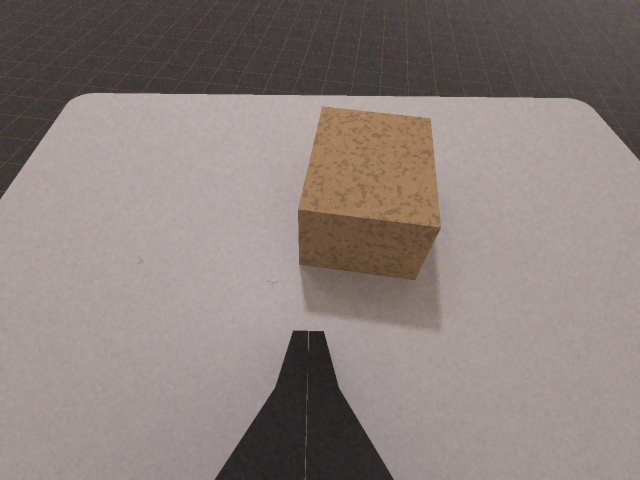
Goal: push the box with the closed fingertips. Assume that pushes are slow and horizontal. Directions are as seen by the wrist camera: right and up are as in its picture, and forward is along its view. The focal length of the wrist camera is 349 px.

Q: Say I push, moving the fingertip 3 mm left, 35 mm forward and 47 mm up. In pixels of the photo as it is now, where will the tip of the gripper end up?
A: (305, 222)

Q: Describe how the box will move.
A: It slides, and turns clockwise by about 20° (seen from above).
